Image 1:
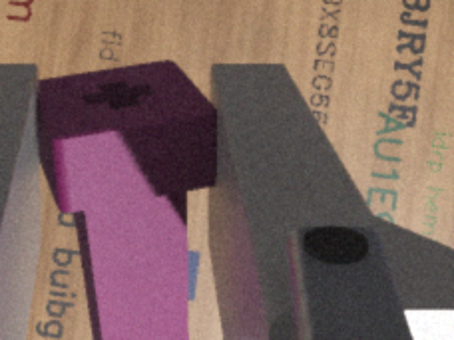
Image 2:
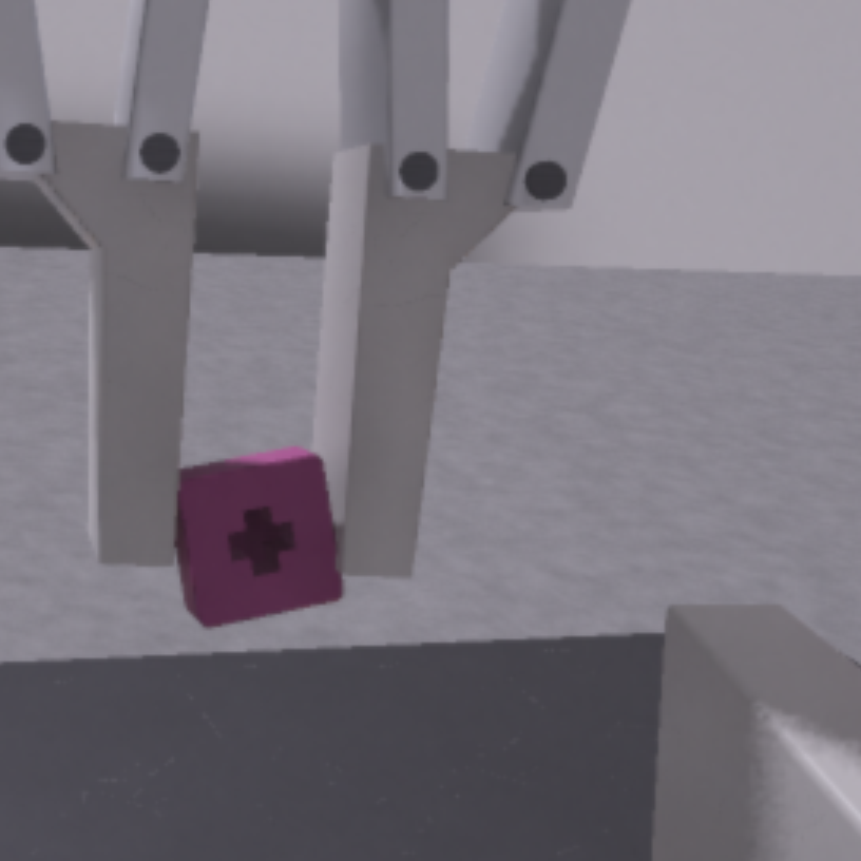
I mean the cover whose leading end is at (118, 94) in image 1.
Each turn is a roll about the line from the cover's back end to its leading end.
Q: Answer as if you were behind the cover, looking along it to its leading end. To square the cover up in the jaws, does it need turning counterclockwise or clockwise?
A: counterclockwise
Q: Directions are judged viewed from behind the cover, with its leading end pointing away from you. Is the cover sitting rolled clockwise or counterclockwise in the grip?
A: clockwise
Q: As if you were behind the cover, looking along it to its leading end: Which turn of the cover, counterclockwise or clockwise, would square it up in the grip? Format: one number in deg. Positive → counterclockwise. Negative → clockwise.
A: 13
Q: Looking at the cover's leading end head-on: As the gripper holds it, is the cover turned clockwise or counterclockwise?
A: counterclockwise
